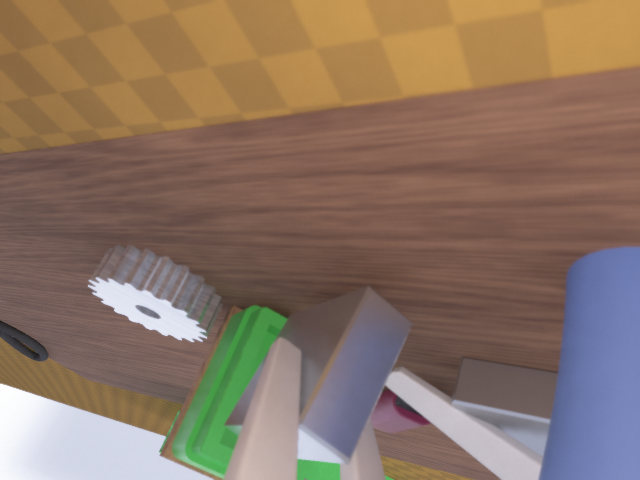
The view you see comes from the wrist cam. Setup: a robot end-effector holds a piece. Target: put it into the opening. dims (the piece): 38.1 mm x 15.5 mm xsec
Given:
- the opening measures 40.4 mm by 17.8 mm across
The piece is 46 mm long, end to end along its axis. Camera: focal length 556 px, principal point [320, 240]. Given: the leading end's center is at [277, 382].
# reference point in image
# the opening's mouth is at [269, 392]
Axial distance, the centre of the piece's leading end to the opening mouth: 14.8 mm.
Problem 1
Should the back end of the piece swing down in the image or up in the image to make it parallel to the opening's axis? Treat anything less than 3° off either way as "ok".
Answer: ok

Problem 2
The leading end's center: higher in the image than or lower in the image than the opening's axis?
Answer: higher

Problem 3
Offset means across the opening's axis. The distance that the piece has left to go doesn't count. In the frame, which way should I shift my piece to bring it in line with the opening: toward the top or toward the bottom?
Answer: bottom

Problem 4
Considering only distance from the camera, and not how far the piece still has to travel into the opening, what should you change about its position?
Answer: Move it farther from the camera

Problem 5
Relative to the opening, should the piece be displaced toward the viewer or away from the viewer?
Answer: Away from the viewer

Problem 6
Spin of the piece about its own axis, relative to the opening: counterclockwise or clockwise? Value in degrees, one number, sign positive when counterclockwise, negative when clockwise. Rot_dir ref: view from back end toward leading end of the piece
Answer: -9

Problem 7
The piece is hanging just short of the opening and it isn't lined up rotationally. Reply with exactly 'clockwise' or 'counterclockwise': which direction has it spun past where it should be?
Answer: clockwise

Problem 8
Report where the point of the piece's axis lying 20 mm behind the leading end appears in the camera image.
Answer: [309, 377]

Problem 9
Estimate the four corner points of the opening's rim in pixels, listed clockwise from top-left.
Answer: [269, 323], [312, 347], [268, 465], [219, 443]

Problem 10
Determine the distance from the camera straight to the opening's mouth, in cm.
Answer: 18.6 cm

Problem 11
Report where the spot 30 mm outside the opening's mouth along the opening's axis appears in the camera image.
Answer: [314, 386]

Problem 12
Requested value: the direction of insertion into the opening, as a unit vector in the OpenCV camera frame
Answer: [-0.49, 0.28, 0.82]

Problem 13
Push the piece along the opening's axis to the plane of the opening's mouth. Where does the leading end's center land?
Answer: [257, 385]
